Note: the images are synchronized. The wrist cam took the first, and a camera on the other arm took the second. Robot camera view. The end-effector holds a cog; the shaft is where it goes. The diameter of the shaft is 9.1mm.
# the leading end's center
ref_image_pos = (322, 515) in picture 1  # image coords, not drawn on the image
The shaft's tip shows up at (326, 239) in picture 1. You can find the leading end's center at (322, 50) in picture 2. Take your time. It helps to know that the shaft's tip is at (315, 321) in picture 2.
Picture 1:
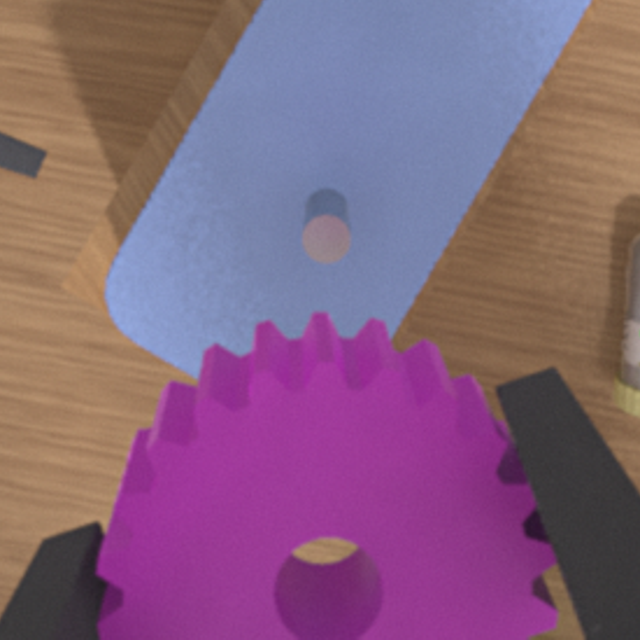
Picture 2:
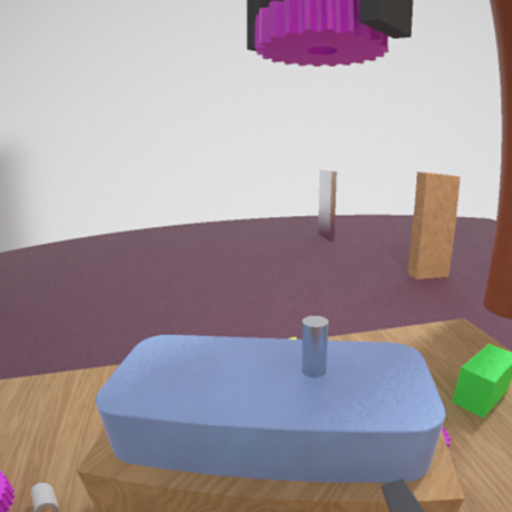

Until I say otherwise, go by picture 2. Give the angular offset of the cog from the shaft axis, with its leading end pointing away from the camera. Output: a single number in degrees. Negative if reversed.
-3
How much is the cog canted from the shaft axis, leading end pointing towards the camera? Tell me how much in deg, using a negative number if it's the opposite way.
3
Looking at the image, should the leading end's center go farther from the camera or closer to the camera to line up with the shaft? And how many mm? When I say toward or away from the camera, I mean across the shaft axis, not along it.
0.0 mm
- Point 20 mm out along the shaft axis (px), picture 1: (326, 274)
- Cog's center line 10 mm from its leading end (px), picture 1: (327, 580)
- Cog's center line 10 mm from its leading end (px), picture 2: (321, 22)
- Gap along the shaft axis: 90.0 mm
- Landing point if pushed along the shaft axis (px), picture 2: (315, 321)
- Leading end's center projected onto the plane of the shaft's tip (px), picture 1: (326, 239)
